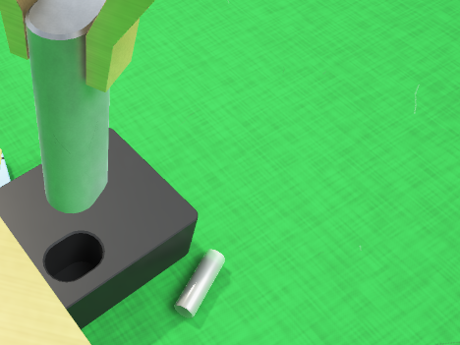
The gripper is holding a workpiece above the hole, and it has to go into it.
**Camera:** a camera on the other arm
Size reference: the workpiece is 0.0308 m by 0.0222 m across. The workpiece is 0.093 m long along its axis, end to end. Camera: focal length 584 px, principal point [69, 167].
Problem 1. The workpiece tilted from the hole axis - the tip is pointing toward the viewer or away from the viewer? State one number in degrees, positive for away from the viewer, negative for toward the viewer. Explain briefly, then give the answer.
If it were straight, the workpiece would be seen about 35° from end-on
It's seen about 37° from end-on
Its back end leans 37 - 35 = 2° away from the viewer, so its tip points toward the viewer
Answer: -2

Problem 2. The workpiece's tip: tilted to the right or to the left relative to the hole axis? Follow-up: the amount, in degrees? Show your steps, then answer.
Tip at [76, 186]
50 mm back along its center line: [73, 104]
If it were straight, that would be at [74, 107]
The difference has a component of 1.1 px to the left
At about 2.74 px/mm, that's 1.1 / 2.74 = 0.4 mm
Its back end leans asin(0.4 / 50) = 0° that way
Answer: 0°

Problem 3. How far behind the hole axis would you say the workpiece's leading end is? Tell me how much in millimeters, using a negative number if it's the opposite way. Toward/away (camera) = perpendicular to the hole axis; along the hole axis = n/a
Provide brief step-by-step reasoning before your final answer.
Tip at [76, 186], hole at [73, 255]
Gap along the axis ≈ 57.9 mm
Pushed straight in, it lands at [79, 252]
Its miss has a component of 3.4 px away from the viewer
Scale that way ≈ 1.74 px/mm
Offset = 3.4 / 1.74 = 2.0 mm
Answer: 2.0

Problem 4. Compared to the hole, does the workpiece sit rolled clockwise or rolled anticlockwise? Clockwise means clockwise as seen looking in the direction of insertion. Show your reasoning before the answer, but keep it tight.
Across its tip, its midline runs from [57, 177] to [96, 196]
Matched to the hole, that would run from [63, 172] to [90, 201]
So it's rolled about 22° anticlockwise
Answer: anticlockwise

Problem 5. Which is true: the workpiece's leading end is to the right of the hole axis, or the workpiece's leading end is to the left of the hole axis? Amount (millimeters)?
right, 2.7 mm

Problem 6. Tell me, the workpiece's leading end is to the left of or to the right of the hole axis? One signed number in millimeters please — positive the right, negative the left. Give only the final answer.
2.7
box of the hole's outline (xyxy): [45, 232, 102, 280]
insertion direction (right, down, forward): [0.03, 0.60, 0.80]
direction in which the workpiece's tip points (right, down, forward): [0.04, 0.62, 0.78]
